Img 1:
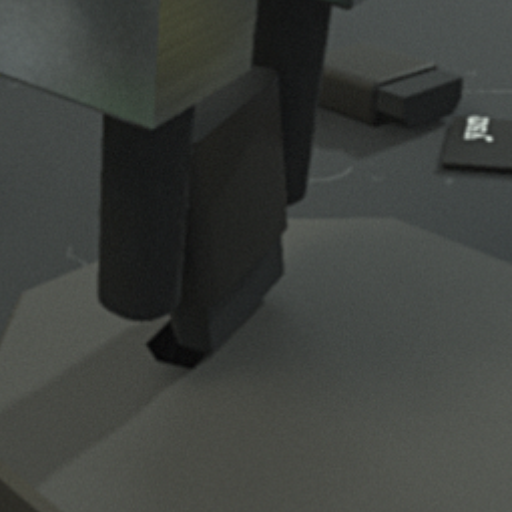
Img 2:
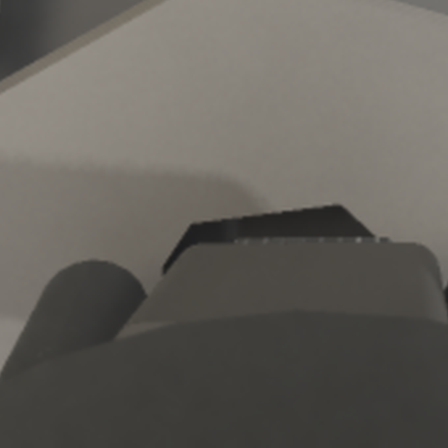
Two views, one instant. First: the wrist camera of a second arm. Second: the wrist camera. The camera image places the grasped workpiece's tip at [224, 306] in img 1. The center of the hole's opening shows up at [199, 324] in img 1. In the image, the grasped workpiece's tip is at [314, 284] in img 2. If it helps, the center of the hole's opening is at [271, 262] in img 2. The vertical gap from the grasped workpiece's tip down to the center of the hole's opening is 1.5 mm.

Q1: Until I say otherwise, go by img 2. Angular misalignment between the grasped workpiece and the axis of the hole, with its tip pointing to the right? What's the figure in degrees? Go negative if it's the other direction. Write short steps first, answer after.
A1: Tip at [314, 284]
10 mm back along its center line: [307, 310]
If it were straight, that would be at [319, 308]
The difference has a component of 11.6 px to the left
At about 10.07 px/mm, that's 11.6 / 10.07 = 1.2 mm
Its rear end leans asin(1.2 / 10) = 7° that way, so its tip points to the right
Answer: 7
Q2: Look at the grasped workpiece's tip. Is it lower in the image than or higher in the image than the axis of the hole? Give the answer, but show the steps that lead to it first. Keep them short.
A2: Tip at [314, 284], hole at [271, 262]
Gap along the axis ≈ 1.5 mm
Pushed straight in, it lands at [313, 281]
Its miss has a component of 18.9 px toward the bottom of the picture
Scale that way ≈ 9.65 px/mm
Offset = 18.9 / 9.65 = 2.0 mm
Answer: Lower
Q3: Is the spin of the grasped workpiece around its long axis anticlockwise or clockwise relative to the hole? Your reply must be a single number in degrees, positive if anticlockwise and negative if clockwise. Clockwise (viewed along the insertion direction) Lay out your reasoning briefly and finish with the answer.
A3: Across its tip, its midline runs from [207, 285] to [423, 284]
Matched to the hole, that would run from [207, 296] to [422, 273]
So it's rolled about 5° clockwise
Answer: -5
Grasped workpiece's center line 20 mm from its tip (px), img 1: [213, 202]
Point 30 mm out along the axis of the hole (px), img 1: [189, 152]
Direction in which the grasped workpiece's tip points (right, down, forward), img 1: [0.04, 0.86, 0.51]
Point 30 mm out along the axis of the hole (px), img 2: [275, 341]
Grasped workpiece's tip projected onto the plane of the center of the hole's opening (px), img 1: [224, 314]
